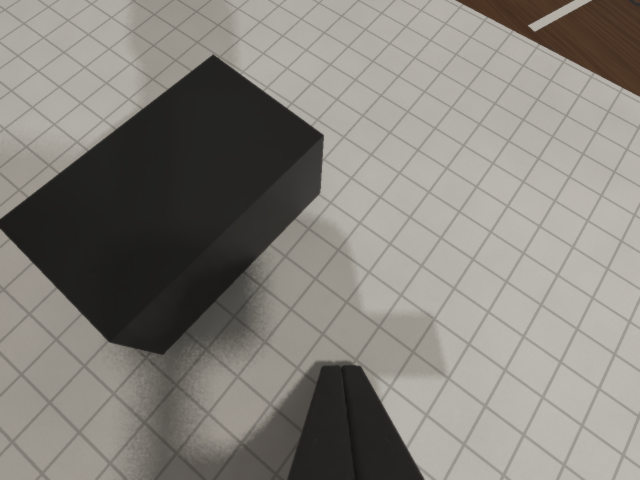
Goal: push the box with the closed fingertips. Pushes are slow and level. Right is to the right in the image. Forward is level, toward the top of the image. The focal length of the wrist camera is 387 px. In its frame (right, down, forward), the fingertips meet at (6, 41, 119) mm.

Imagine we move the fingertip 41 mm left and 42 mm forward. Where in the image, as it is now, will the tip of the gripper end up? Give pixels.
(220, 243)

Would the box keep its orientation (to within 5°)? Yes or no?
Yes
